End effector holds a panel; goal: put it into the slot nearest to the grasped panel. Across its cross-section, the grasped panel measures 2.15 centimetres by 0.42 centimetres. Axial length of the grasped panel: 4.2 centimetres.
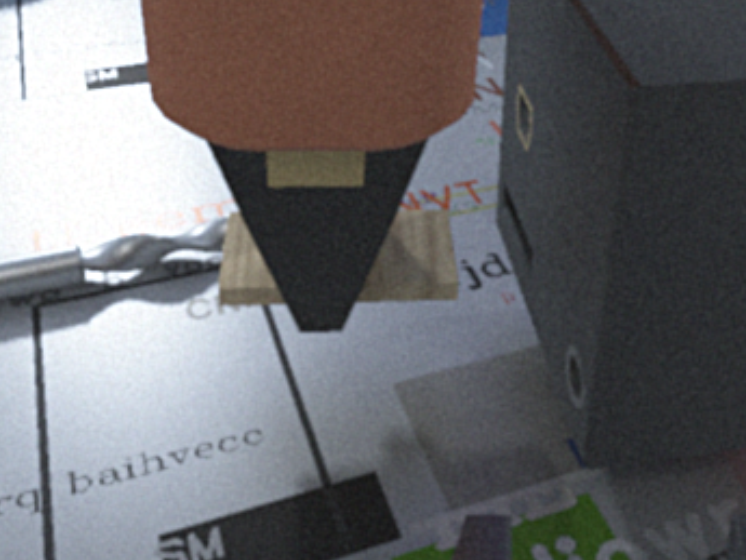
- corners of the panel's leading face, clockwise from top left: (448, 209), (459, 282), (457, 299), (446, 226)
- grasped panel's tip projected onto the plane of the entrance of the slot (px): (515, 247)
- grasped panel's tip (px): (452, 253)
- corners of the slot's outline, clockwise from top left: (504, 183), (531, 252), (530, 275), (503, 205)
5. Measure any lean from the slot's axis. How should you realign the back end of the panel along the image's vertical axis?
Tilt it down
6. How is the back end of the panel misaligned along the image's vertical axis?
Tilted up
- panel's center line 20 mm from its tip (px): (345, 255)
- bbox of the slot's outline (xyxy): [503, 183, 531, 275]
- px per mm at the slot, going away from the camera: 1.1
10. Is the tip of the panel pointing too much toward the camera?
Yes
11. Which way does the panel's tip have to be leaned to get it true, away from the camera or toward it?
Away
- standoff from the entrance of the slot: 12 mm
